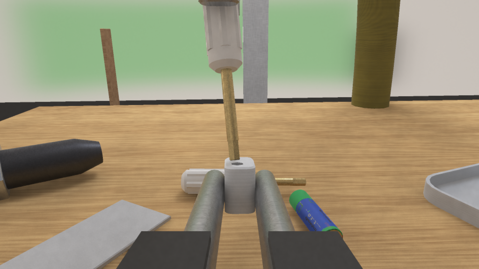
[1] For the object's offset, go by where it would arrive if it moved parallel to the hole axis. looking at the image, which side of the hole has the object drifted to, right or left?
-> left

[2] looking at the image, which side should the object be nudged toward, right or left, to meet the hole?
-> right

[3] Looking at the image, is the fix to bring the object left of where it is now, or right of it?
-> The fix is to bring it right.

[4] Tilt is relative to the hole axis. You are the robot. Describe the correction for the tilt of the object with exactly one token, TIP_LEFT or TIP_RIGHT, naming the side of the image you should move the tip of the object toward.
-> TIP_LEFT

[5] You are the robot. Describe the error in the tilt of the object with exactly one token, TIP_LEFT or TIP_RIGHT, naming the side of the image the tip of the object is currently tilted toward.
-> TIP_RIGHT

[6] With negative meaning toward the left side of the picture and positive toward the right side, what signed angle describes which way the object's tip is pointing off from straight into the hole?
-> +5°

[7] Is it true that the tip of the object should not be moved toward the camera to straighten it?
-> Yes
